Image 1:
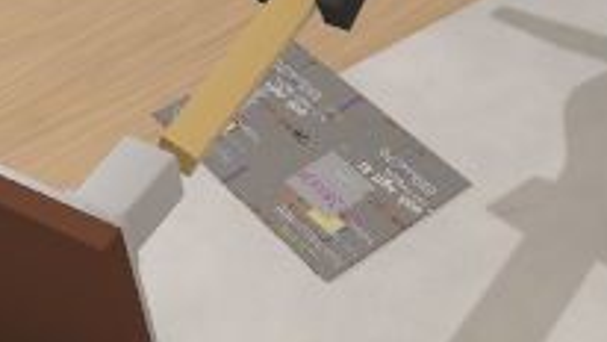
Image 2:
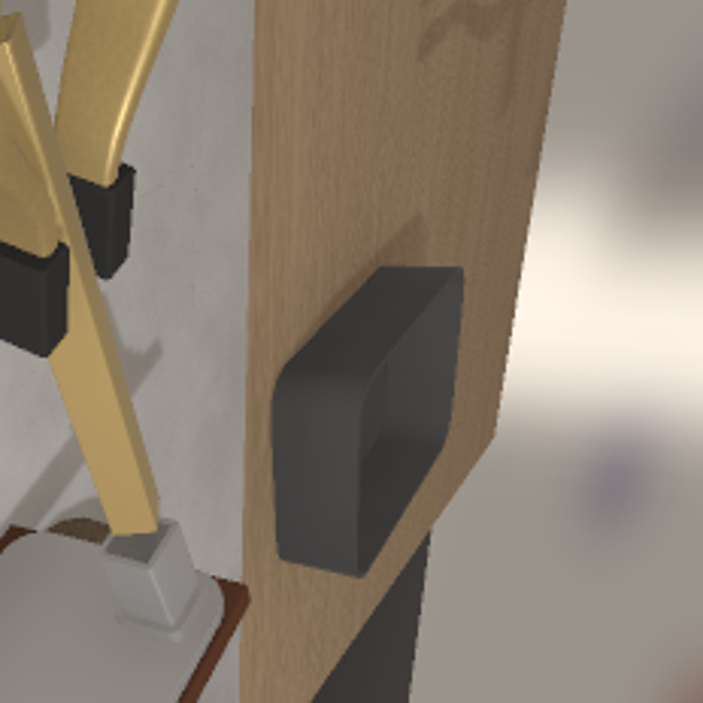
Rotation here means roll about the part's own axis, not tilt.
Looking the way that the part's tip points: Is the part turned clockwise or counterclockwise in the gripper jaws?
counterclockwise
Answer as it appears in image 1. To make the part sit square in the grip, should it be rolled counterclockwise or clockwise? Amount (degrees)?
counterclockwise, 24°
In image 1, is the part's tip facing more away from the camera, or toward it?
toward
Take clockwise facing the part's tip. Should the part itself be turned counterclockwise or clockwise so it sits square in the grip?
counterclockwise
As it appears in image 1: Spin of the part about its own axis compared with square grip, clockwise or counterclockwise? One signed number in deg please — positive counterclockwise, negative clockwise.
-24
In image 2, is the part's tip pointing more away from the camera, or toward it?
away
